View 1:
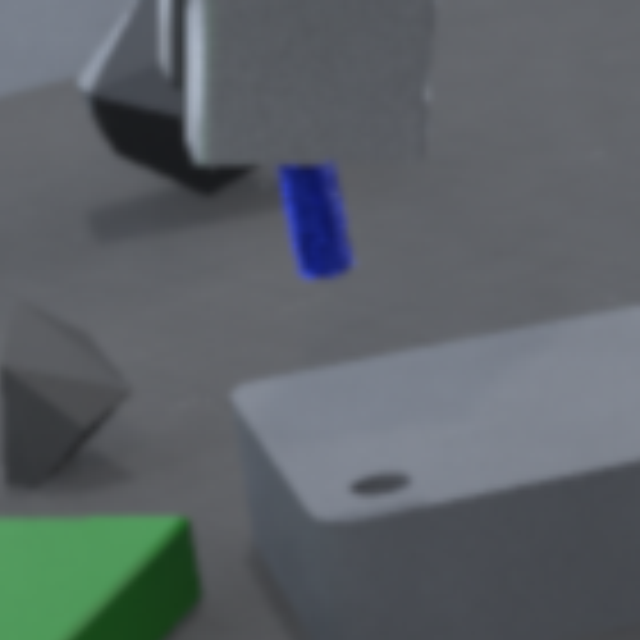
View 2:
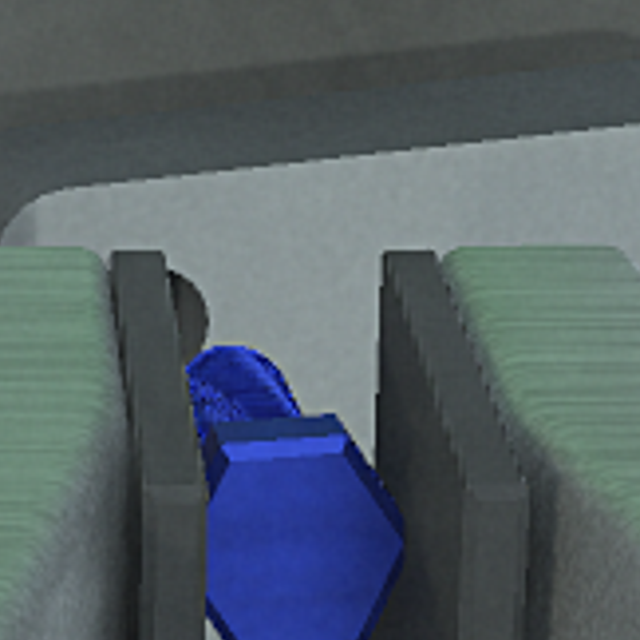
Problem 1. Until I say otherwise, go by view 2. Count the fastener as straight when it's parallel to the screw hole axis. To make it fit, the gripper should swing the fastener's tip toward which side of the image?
Left

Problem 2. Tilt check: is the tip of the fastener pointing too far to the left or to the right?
right

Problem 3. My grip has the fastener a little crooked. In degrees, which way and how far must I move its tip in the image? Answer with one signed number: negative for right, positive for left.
9°

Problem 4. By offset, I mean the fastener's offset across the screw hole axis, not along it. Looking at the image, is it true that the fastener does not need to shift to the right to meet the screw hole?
No

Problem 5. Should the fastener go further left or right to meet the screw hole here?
right

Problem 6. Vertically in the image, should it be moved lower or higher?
Lower

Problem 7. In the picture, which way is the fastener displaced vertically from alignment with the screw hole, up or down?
Up

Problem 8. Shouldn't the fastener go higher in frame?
No

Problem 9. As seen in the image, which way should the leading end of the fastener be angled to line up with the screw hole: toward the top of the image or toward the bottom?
top

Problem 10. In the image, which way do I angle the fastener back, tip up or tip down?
Tip up
